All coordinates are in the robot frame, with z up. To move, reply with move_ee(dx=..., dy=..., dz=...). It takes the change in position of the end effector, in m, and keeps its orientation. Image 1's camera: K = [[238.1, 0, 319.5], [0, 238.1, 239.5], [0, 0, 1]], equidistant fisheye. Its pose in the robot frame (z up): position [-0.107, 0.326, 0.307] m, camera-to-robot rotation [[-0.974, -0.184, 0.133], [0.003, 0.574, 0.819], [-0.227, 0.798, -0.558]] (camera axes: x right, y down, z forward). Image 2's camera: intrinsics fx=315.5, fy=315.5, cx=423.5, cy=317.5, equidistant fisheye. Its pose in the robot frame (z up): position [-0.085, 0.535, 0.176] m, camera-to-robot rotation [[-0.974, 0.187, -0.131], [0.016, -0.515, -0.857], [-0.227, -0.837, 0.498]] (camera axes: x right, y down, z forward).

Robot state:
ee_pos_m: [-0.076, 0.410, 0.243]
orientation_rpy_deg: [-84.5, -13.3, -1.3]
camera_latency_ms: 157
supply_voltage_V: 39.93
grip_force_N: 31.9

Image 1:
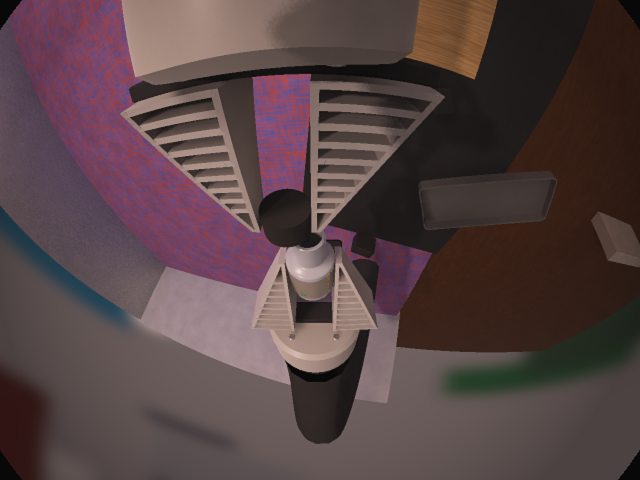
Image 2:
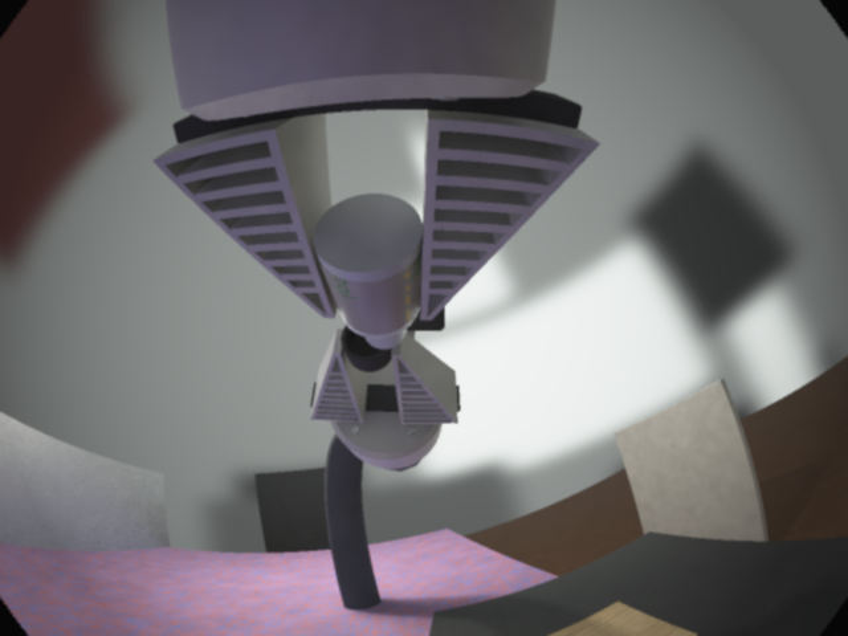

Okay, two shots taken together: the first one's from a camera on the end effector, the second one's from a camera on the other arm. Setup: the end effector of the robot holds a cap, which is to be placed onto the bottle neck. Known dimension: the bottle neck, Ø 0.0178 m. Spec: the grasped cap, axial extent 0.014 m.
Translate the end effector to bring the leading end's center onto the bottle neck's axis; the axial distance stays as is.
move_ee(dx=-0.009, dy=0.000, dz=-0.002)
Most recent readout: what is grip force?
31.9 N
